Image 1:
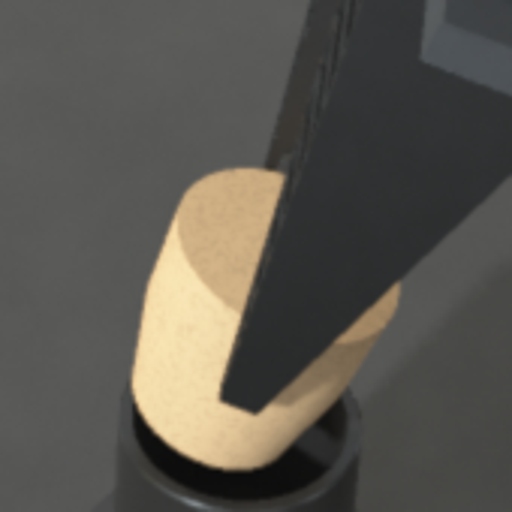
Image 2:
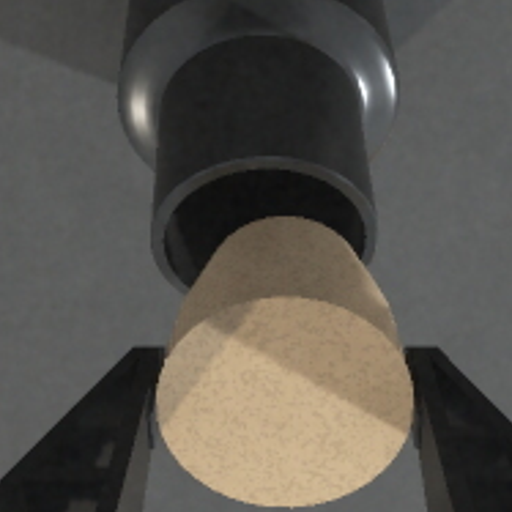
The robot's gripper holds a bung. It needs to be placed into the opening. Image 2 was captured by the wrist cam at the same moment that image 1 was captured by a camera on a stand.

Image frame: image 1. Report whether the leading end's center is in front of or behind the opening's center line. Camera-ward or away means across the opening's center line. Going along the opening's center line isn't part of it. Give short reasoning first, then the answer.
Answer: Image 1: leading end at (212, 402), opening at (240, 418)
Image 2: leading end at (284, 286), opening at (265, 244)
Let g be the gap along the axis, d the offset away from image 1's camera, and s the offset to the right in image 1
s ≈ -4.2 mm
In image 1 it looks 2.1 mm out along the axis: 0.7 g + 0.71 d = 2.1
In image 2 it looks 2.9 mm across the axis (right is positive): -1.0 d - 0.06 s = 2.9
Solving: g = 5.7 mm, d = -2.6 mm
Answer: in front

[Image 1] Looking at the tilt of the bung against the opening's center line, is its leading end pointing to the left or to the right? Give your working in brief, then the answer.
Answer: Leading end at (212, 402)
10 mm back along its center line: (236, 356)
If it were straight, that would be at (215, 353)
The difference has a component of 20.7 px to the right
At about 6.77 px/mm, that's 20.7 / 6.77 = 3.1 mm
Its back end leans asin(3.1 / 10) = 18° that way, so its leading end points to the left
Answer: left

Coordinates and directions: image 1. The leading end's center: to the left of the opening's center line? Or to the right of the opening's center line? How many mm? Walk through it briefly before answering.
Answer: Leading end at (212, 402), opening at (240, 418)
Gap along the axis ≈ 5.7 mm
Pushed straight in, it lands at (211, 429)
Its miss has a component of 28.1 px to the left
Scale that way ≈ 6.63 px/mm
Offset = 28.1 / 6.63 = 4.2 mm
Answer: left, 4.2 mm
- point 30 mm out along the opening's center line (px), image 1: (249, 270)
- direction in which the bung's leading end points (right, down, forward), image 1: [-0.34, 0.80, 0.50]
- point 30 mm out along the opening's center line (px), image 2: (271, 397)
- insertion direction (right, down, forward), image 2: [-0.04, -0.68, 0.73]
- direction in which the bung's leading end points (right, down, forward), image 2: [0.00, -0.43, 0.90]
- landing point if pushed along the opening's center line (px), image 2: (283, 260)
